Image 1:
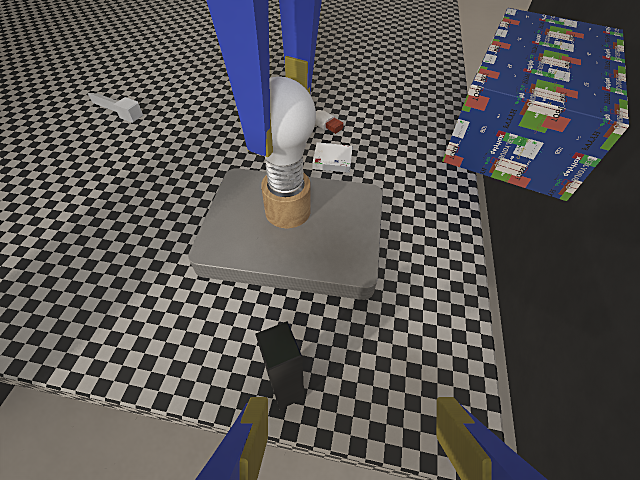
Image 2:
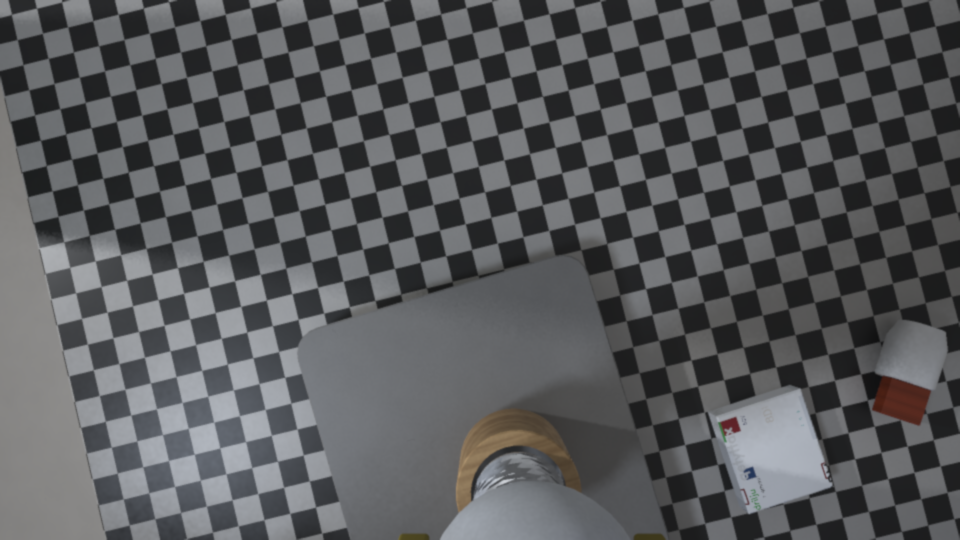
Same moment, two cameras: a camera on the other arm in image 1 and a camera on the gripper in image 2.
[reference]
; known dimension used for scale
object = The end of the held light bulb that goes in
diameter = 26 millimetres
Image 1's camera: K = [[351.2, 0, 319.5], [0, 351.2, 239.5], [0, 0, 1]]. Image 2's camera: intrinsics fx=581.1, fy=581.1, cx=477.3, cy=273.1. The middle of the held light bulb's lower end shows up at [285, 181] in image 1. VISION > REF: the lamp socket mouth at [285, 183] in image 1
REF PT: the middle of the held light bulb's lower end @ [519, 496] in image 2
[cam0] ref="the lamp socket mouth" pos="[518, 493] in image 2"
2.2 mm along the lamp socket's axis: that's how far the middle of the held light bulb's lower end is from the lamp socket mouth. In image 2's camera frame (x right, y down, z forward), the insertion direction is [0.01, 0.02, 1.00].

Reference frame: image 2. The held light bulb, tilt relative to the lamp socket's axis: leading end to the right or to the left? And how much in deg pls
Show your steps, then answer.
Leading end at [519, 496]
20 mm back along its center line: [524, 526]
If it were straight, that would be at [524, 525]
The difference has a component of 0.0 px to the left
At about 4.1 px/mm, that's 0.0 / 4.1 = 0.0 mm
Its tail end leans asin(0.0 / 20) = 0° that way
Answer: 0°
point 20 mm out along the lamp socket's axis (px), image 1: [284, 162]
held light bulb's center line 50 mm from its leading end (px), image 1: [281, 120]
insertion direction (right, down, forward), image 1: [-0.02, 0.61, 0.79]
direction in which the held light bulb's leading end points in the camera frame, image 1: [-0.02, 0.61, 0.79]
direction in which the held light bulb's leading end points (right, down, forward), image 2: [0.01, 0.02, 1.00]
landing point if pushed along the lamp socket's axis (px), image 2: [518, 493]
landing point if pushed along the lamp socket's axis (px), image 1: [285, 183]
